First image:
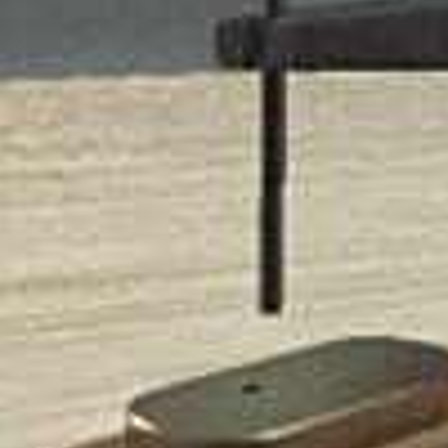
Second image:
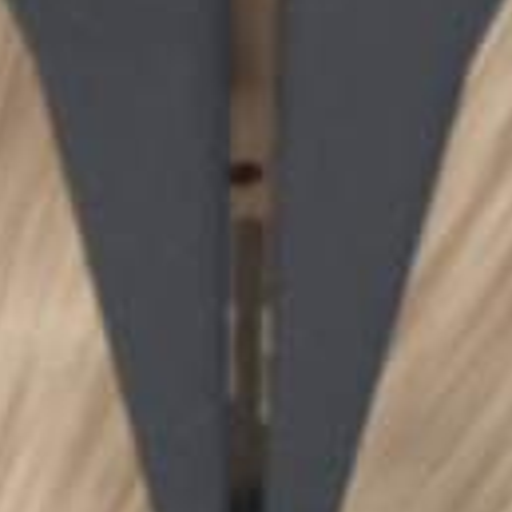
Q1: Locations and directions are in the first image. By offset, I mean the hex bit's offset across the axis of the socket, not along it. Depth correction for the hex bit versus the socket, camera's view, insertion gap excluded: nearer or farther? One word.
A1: nearer
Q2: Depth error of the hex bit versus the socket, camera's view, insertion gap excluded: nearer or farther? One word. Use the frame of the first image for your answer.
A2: farther
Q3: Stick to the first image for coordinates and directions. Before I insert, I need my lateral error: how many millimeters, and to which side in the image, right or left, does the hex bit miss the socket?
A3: 1.7 mm, right
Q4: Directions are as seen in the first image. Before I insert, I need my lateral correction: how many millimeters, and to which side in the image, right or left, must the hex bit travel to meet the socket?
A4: 1.7 mm, left
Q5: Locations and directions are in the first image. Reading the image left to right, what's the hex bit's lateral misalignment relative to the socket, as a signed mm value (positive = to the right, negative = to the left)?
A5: +1.7 mm
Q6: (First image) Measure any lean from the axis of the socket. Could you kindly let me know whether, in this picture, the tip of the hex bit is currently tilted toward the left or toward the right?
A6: The tip is tilted toward the right.
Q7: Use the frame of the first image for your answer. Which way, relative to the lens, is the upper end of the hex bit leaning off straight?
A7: Away from the lens
